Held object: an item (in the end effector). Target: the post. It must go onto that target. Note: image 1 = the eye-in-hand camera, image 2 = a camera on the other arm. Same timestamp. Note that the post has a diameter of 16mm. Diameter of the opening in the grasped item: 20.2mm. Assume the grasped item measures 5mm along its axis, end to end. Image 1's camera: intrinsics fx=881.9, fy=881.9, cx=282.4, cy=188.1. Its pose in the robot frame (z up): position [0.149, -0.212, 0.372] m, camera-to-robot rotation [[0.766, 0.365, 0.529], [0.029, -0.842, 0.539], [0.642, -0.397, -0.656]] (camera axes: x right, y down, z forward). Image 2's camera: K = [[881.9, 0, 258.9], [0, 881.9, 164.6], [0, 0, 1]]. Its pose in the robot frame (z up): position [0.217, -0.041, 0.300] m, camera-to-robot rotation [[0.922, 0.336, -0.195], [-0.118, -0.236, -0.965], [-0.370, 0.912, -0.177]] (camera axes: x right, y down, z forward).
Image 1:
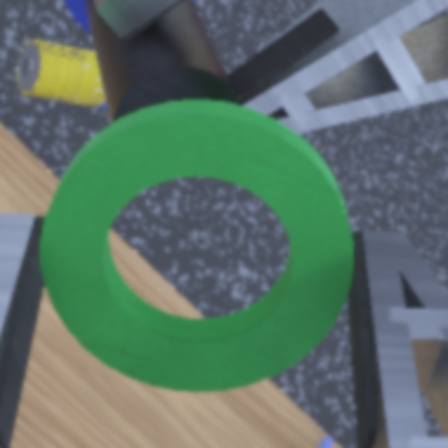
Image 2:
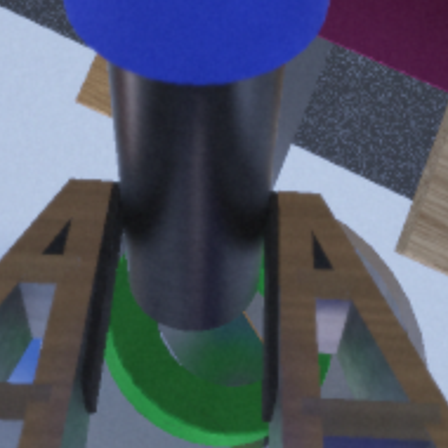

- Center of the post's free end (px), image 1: [178, 124]
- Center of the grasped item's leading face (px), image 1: [200, 241]
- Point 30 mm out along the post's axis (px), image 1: [232, 284]
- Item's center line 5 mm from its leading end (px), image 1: [198, 262]
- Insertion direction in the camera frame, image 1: [-0.27, -0.57, 0.78]
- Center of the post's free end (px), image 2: [194, 272]
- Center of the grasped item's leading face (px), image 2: [225, 315]
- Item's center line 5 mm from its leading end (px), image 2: [214, 329]
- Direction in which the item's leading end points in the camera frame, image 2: [0.36, -0.52, -0.77]
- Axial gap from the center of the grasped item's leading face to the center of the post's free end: 16.4 mm
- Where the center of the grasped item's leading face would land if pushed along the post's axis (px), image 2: [230, 251]
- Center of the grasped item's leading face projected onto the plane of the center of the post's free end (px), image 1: [175, 161]
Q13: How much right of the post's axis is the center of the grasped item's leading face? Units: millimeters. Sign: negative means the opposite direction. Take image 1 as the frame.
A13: -1.7
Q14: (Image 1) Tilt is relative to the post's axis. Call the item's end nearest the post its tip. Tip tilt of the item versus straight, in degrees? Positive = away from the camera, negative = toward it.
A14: +15.3°
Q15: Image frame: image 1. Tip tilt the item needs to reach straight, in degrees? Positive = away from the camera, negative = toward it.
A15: -15.3°
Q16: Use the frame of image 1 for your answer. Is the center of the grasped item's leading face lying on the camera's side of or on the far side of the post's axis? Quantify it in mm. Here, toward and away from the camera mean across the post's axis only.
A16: 5.1 mm to the far side
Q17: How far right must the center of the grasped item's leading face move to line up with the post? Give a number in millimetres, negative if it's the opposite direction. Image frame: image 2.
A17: -4.3
